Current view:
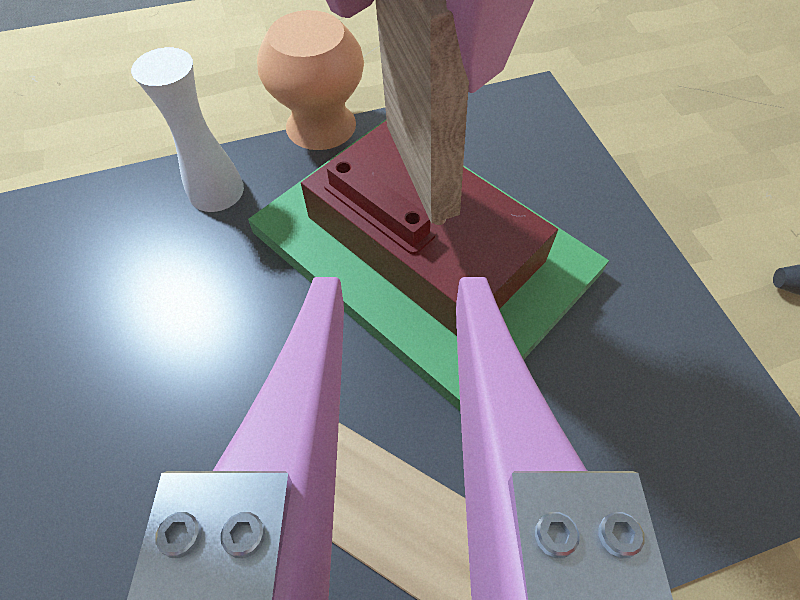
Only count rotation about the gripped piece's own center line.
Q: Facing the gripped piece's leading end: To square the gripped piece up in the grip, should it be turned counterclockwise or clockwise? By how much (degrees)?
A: 29° clockwise

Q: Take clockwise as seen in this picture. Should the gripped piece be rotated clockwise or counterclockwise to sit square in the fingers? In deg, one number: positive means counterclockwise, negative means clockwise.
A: 29

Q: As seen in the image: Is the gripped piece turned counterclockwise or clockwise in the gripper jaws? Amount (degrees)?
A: 29° clockwise

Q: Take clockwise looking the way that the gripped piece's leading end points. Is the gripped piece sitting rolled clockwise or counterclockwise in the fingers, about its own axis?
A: Clockwise
